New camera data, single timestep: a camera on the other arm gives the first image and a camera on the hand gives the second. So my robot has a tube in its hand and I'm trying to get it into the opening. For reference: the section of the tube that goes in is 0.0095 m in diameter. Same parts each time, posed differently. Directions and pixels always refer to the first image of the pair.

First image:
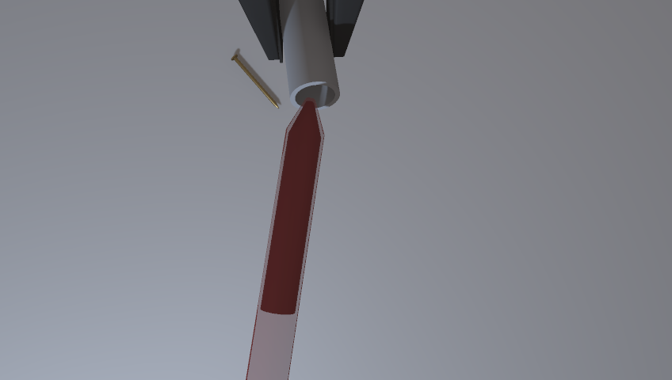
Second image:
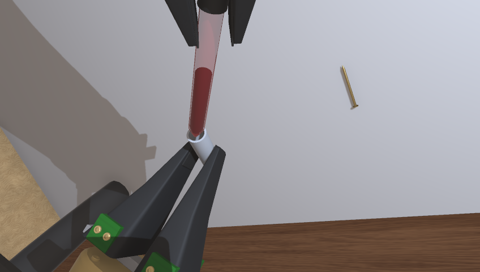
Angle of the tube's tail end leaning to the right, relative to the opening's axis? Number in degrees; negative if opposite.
-16
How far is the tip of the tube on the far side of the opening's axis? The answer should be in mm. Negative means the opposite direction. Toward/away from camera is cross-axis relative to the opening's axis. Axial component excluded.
-2.0
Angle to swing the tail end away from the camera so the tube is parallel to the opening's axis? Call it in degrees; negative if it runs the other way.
-13
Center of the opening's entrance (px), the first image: (315, 97)

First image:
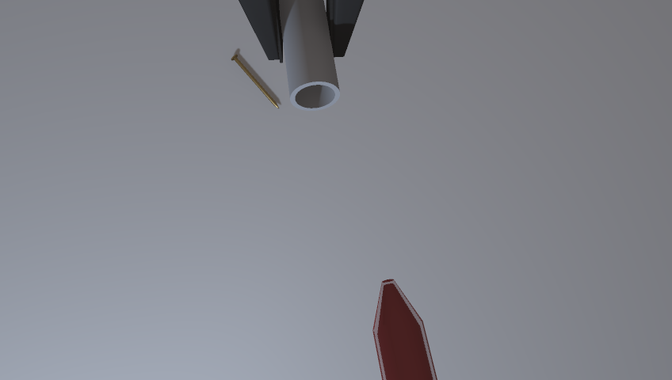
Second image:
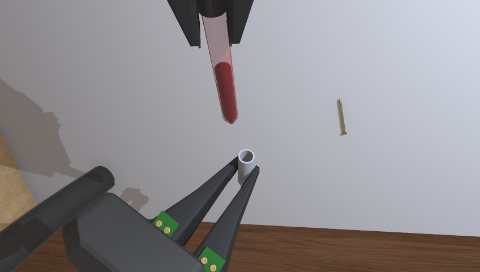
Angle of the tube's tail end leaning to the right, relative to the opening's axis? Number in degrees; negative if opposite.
1
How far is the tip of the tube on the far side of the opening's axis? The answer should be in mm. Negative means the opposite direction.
-6.4
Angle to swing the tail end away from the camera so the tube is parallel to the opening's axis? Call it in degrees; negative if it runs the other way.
5
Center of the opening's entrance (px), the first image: (315, 97)

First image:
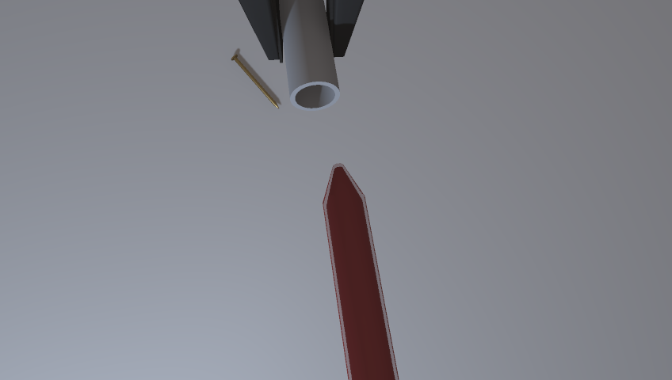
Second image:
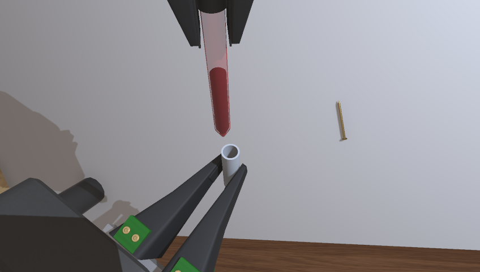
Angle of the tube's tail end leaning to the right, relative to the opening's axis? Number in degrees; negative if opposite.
0
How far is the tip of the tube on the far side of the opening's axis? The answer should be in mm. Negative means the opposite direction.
-2.9
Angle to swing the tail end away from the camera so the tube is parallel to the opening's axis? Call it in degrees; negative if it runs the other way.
0
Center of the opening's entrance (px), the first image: (315, 97)

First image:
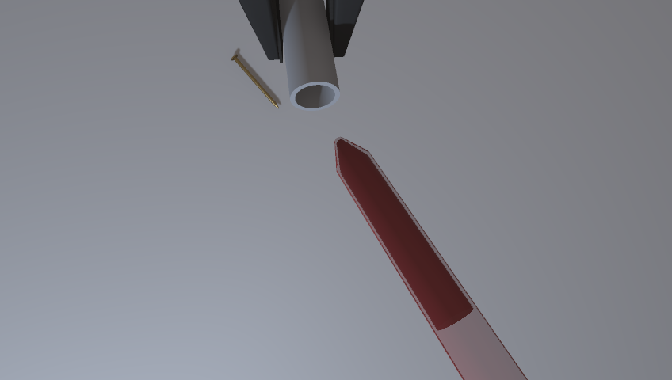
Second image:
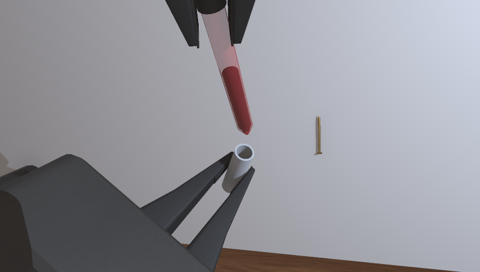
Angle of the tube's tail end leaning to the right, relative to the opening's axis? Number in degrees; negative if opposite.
18
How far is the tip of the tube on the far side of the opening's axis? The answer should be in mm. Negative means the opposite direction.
5.9
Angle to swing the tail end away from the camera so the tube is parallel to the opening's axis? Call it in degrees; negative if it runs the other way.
13
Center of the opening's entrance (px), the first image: (315, 97)

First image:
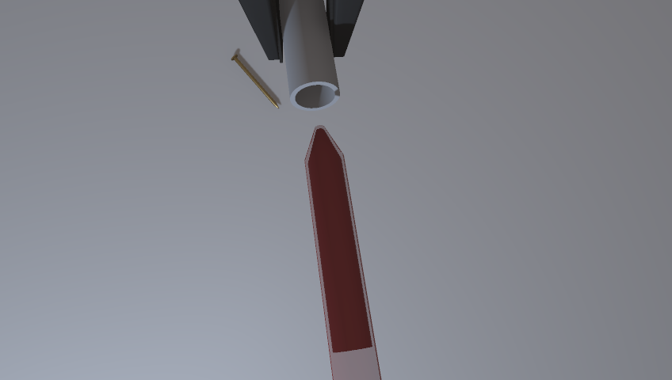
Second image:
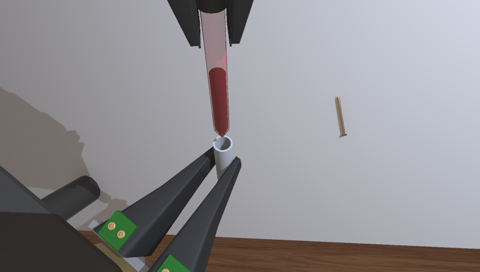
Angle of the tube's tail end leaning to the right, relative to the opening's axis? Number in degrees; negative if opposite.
0
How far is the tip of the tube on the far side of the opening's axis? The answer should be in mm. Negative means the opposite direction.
0.0
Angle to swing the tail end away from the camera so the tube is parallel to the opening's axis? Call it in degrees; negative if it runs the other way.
0
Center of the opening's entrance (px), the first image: (315, 97)
